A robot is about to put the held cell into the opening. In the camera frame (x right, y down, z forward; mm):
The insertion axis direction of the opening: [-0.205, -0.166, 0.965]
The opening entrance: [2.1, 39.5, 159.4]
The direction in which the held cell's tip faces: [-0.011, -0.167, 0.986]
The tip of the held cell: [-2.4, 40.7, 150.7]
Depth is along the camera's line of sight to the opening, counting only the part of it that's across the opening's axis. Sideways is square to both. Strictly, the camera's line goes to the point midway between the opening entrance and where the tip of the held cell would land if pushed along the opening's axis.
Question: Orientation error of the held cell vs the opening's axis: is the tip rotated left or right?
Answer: right

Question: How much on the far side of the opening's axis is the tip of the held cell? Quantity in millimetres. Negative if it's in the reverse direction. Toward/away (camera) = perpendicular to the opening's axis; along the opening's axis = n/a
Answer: -2.8

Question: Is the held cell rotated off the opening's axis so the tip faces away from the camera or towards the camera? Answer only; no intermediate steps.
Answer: away

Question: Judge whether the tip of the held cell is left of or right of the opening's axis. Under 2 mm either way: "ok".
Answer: left
